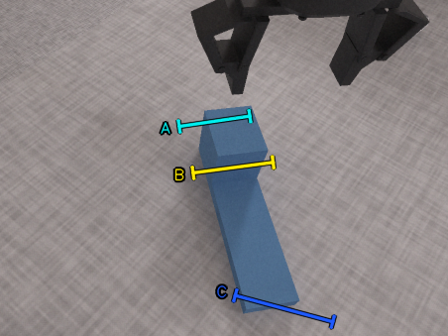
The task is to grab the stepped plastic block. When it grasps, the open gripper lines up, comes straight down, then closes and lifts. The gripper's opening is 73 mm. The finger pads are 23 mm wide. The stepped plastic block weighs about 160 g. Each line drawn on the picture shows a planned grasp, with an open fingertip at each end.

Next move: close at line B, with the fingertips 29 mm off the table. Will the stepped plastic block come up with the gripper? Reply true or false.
true
